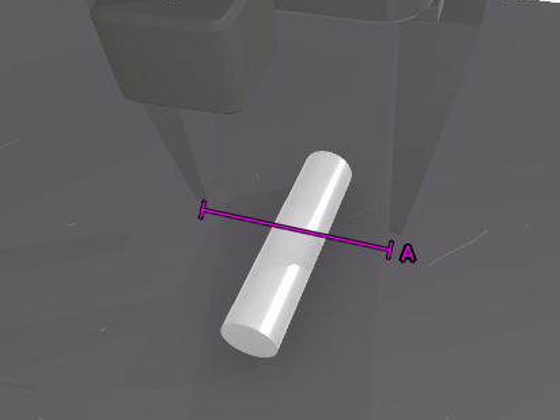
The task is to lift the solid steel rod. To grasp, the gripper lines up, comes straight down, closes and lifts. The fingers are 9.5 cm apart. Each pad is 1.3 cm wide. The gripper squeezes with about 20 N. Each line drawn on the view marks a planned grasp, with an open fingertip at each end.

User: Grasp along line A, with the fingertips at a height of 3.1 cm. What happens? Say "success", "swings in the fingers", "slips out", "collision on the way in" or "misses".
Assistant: misses
